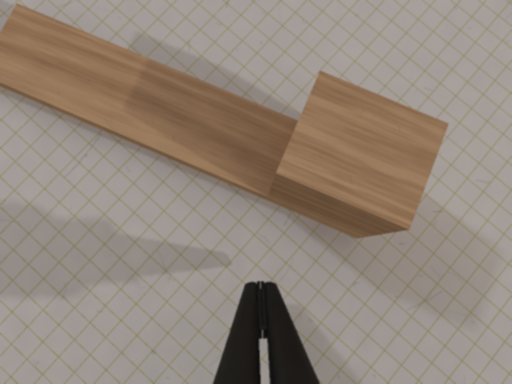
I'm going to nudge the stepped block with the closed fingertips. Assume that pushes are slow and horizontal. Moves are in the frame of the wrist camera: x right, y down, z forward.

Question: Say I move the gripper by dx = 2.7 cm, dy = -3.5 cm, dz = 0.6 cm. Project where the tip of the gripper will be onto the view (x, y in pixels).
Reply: (334, 185)

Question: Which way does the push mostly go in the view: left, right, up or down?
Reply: up

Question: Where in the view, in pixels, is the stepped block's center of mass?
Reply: (262, 142)

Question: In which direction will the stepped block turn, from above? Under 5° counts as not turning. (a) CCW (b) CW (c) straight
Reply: a

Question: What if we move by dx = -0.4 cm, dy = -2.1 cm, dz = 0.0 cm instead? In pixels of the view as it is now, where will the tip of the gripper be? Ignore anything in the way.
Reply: (248, 225)
